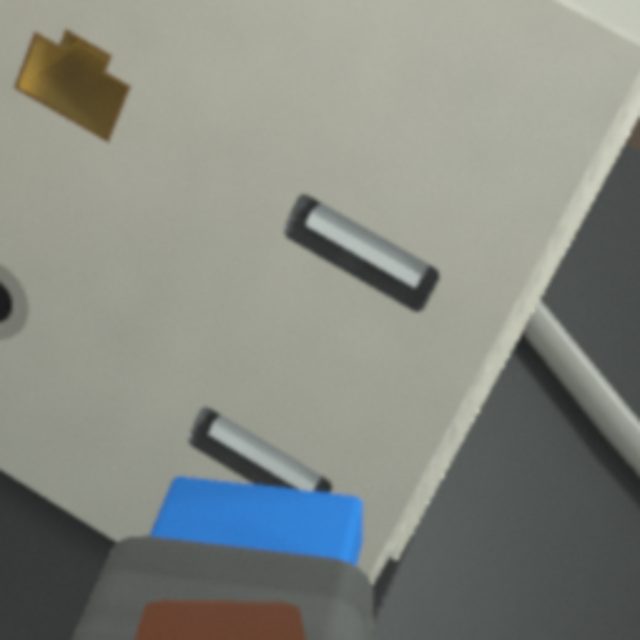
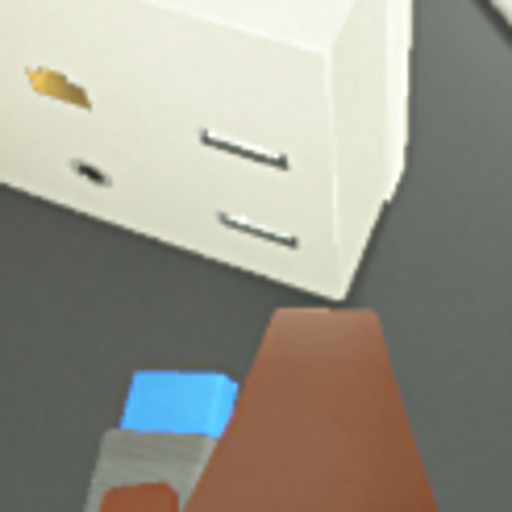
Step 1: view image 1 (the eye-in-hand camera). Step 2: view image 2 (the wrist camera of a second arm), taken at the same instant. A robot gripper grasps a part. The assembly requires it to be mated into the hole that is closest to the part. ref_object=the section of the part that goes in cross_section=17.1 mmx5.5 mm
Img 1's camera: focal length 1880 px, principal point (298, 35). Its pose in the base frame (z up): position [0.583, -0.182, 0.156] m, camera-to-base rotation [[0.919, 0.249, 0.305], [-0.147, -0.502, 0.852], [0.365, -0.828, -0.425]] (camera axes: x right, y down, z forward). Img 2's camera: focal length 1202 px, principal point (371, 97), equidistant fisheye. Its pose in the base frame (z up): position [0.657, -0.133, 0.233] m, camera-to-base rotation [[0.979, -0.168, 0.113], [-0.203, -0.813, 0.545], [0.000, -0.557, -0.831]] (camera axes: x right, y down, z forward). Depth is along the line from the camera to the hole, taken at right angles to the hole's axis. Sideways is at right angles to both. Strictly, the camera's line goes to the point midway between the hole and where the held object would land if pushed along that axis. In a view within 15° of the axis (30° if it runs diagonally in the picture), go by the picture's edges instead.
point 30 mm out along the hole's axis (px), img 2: (171, 294)
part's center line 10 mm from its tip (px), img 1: (243, 583)
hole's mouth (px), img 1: (360, 253)

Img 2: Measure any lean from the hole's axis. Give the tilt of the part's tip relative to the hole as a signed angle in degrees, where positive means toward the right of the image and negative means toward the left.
-10°

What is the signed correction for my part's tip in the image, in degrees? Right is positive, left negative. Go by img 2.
10°

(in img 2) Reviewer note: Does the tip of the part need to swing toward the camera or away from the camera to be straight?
The tip needs to swing 4° toward the camera.

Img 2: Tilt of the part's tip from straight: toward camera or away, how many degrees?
Away, 4°
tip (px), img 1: (267, 510)

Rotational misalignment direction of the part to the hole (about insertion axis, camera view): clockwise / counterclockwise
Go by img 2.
counterclockwise

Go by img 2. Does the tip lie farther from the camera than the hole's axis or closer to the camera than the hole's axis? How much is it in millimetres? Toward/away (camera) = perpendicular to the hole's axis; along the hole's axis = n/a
farther, 0.3 mm
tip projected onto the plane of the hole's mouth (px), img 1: (411, 306)
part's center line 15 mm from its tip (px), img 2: (164, 465)
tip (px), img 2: (185, 378)
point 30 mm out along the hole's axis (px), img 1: (255, 381)

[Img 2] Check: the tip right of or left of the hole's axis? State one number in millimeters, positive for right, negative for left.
7.9

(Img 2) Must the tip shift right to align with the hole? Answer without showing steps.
no
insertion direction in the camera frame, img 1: [0.36, -0.30, 0.89]

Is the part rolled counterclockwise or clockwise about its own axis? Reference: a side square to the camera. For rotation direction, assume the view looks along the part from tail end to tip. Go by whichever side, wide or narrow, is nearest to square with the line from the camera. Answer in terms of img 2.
counterclockwise
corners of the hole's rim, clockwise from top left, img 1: (300, 190), (443, 272), (421, 315), (280, 234)
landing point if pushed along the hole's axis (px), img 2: (282, 169)
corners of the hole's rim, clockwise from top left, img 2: (194, 125), (287, 154), (289, 172), (198, 143)
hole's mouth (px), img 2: (241, 148)

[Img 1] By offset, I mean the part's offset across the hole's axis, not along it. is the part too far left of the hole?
no

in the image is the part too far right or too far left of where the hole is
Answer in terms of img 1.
too far right

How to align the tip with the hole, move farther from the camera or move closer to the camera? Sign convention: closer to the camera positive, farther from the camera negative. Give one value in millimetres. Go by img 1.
1.4

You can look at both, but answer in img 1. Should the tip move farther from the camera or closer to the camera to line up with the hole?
closer
